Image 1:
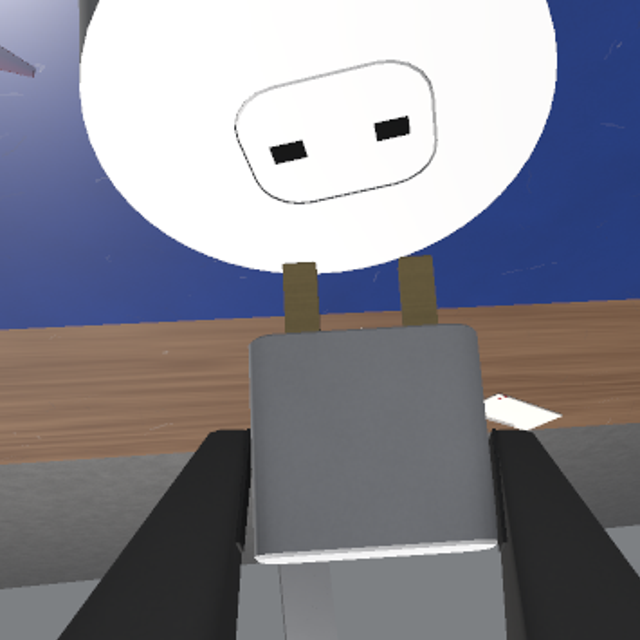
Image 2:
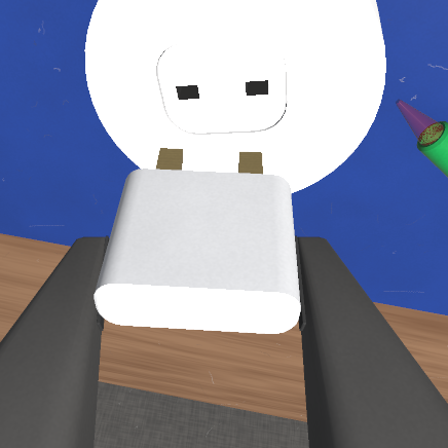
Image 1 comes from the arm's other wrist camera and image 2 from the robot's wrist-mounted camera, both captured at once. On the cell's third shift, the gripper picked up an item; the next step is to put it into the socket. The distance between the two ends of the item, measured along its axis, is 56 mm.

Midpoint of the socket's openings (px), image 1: x=340, y=140
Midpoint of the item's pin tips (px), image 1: x=357, y=263
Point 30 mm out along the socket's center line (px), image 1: x=358, y=265
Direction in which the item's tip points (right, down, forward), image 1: [-0.07, -0.98, 0.20]
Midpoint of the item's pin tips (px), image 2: x=210, y=155
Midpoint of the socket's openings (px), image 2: x=221, y=90
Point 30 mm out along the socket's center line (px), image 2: x=210, y=150
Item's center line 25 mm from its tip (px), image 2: x=205, y=213
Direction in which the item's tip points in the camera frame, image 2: [0.07, -0.74, 0.67]
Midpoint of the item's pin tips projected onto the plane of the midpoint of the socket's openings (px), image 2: x=222, y=94
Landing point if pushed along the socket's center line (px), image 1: x=338, y=135
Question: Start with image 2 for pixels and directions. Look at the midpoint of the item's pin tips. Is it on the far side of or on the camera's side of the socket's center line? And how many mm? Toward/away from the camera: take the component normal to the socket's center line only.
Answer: Far side, 1.3 mm
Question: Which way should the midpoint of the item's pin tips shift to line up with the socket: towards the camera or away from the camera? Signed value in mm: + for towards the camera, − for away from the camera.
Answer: +1.3
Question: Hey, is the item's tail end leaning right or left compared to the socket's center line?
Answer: Right
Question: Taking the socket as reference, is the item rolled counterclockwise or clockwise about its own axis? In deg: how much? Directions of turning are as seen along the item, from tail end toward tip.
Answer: Clockwise, 9 degrees
